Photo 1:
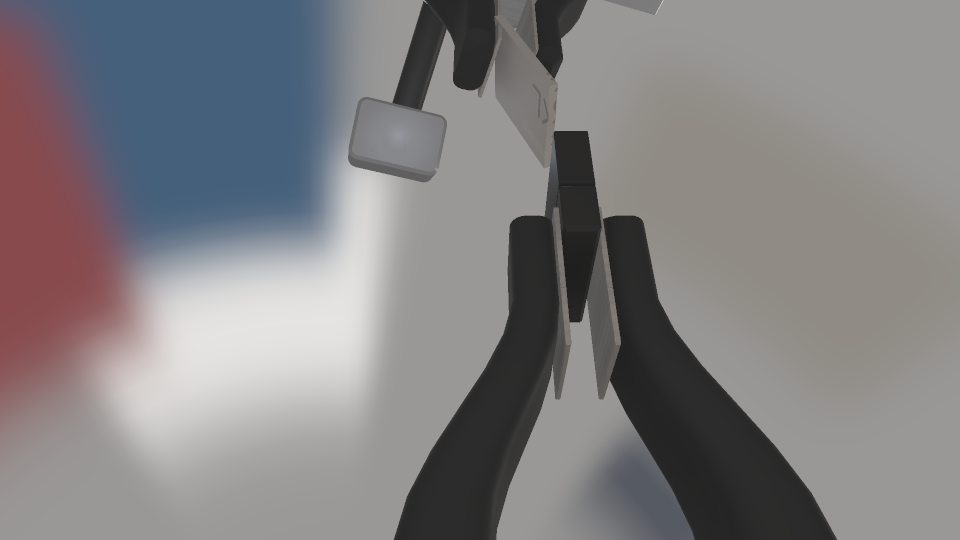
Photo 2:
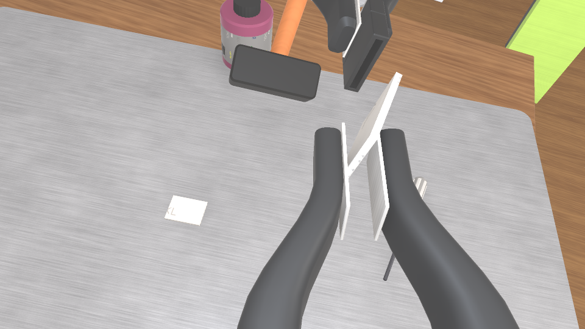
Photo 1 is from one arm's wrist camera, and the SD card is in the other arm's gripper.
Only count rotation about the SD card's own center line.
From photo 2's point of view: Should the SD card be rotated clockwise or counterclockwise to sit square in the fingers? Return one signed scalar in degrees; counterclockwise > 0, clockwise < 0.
18.9
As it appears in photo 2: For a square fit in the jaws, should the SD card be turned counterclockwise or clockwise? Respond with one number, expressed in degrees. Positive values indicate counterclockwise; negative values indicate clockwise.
18.9
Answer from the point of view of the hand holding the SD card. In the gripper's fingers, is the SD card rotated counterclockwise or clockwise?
clockwise
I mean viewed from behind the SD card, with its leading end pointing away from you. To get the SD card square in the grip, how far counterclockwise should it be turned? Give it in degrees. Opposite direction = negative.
18.9
